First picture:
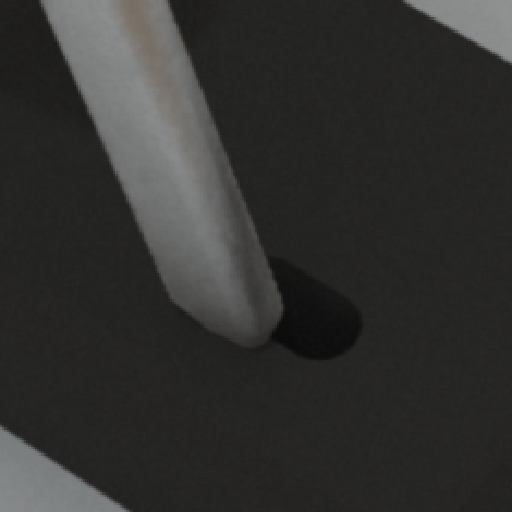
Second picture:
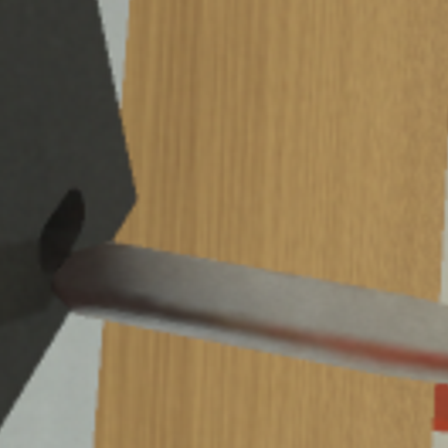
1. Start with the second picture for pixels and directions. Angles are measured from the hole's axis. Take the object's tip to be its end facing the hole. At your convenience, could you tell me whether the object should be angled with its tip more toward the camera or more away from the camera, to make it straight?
Toward

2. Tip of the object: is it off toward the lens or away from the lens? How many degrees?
Away from the lens, 7°

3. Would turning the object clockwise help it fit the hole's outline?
Yes.

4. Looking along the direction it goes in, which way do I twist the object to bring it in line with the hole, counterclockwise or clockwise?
Twist it 2° clockwise.

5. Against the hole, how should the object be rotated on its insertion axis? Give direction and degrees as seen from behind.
Clockwise 2°

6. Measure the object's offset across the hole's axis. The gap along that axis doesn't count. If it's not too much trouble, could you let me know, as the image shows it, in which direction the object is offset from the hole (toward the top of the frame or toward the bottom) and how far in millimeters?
Toward the bottom of the frame, 5 mm

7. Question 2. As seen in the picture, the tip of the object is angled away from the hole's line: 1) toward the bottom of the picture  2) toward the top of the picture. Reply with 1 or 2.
2

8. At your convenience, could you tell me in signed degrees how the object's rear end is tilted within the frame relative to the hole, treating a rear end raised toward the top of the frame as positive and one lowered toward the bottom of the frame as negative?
-6°

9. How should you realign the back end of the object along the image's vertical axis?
Tilt it up

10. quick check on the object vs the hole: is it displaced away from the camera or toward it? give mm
away from the camera, 1 mm

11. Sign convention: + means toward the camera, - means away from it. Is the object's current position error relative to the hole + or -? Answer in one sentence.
The error is -.
